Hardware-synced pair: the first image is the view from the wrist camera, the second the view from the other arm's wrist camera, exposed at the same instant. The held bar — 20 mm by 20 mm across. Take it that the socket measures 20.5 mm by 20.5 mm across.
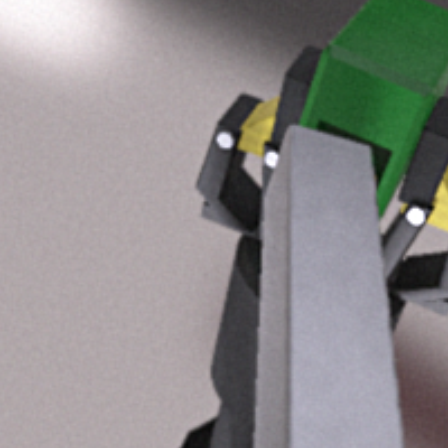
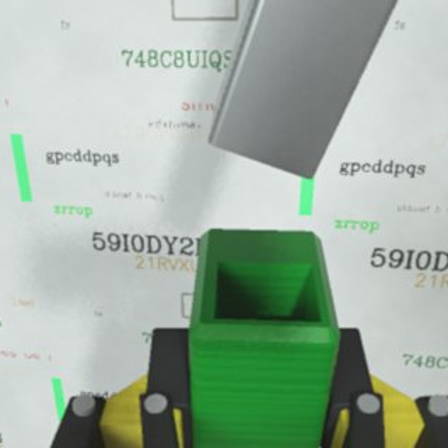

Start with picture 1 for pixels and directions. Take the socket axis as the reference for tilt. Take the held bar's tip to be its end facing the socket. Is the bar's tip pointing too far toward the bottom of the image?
No
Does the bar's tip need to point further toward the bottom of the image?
Yes
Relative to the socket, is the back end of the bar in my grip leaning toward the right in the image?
Yes
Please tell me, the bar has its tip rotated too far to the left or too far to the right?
Too far to the left.
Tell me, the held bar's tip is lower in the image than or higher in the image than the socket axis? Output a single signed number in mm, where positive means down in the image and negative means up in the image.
-10
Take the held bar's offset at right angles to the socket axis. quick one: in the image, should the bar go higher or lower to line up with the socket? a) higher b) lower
b
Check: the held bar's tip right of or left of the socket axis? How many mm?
0 mm
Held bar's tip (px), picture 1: (317, 175)
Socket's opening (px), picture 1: (342, 171)
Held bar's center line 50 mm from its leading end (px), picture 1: (321, 307)
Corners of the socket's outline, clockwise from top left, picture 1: (318, 118), (393, 151), (364, 221), (294, 190)
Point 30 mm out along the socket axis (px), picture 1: (309, 221)
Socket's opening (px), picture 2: (266, 289)
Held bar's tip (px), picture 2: (261, 141)
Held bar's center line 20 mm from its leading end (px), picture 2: (305, 29)
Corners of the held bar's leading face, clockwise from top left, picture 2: (214, 105), (306, 139), (313, 181), (206, 144)
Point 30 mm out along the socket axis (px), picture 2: (277, 145)
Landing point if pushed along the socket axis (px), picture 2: (254, 263)
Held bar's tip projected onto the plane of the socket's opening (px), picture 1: (347, 132)
